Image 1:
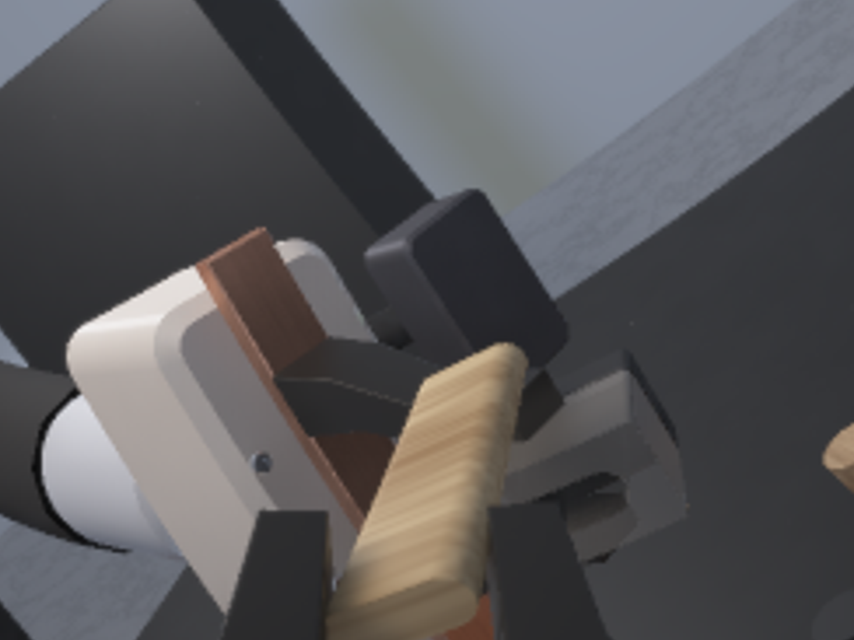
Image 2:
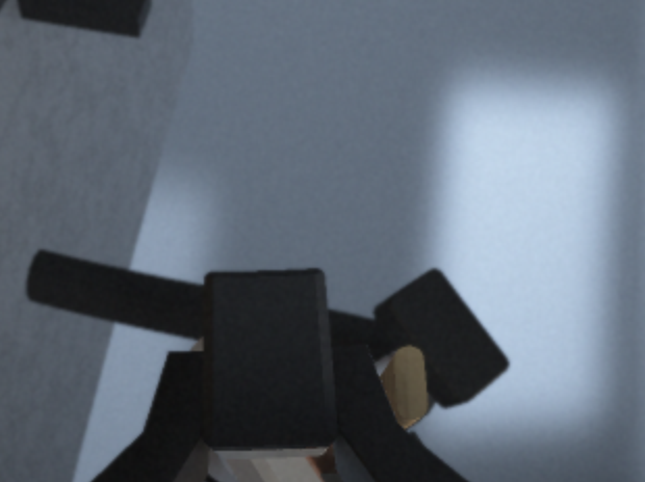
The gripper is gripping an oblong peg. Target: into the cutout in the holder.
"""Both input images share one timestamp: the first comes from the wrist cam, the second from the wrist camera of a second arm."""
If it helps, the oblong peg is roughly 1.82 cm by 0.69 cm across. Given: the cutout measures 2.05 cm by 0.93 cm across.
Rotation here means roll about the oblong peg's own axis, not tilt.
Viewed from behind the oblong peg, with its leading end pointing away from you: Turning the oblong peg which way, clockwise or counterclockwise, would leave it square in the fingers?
clockwise
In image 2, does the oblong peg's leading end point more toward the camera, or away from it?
toward
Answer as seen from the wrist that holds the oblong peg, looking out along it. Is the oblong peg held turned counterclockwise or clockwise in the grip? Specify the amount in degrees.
30° counterclockwise
